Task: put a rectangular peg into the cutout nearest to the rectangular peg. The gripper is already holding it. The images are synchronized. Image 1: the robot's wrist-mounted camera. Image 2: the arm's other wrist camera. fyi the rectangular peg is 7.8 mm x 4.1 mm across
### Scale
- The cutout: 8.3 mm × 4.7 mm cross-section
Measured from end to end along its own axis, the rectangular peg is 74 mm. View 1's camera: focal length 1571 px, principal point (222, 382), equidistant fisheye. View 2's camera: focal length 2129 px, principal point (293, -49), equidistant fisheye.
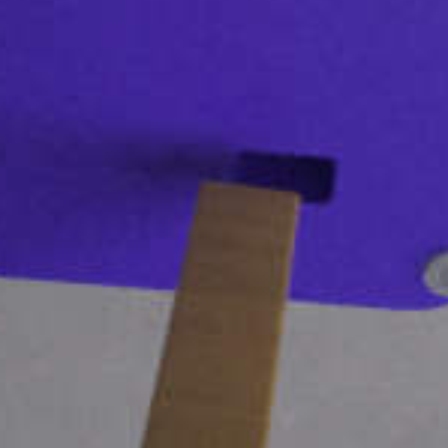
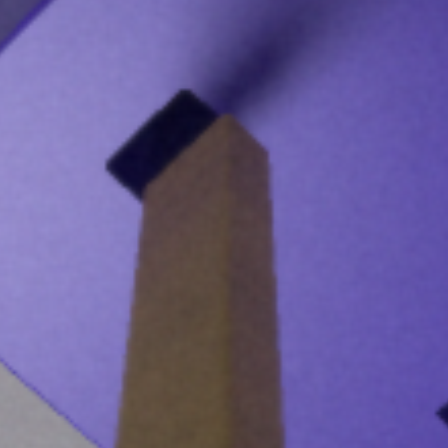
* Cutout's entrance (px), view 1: (284, 177)
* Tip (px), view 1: (247, 208)
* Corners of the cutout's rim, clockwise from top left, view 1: (236, 149), (338, 158), (331, 205), (232, 196)
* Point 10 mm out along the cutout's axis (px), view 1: (283, 246)
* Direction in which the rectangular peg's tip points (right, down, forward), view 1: [0.11, -0.63, 0.77]
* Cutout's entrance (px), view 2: (167, 148)
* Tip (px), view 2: (206, 173)
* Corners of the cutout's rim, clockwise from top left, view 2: (100, 165), (185, 84), (235, 131), (150, 211)
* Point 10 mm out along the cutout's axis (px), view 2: (154, 204)
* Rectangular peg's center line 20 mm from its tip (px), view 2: (202, 288)
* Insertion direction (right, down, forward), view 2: [0.03, -0.26, 0.96]
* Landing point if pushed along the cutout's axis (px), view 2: (213, 134)
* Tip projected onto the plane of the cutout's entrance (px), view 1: (250, 159)
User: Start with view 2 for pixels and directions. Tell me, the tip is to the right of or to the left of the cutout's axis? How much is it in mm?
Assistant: 2.9 mm right
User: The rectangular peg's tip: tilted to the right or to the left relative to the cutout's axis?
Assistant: Left
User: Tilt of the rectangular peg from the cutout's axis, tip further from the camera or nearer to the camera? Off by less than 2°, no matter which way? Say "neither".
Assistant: Further
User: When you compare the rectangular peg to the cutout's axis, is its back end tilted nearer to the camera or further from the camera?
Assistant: Nearer
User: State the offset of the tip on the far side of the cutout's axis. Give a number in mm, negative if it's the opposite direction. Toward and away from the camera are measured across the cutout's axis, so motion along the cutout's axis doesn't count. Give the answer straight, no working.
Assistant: -1.7
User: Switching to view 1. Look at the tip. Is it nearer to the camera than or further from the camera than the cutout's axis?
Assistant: Nearer
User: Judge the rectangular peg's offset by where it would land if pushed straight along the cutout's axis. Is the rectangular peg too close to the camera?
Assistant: Yes.
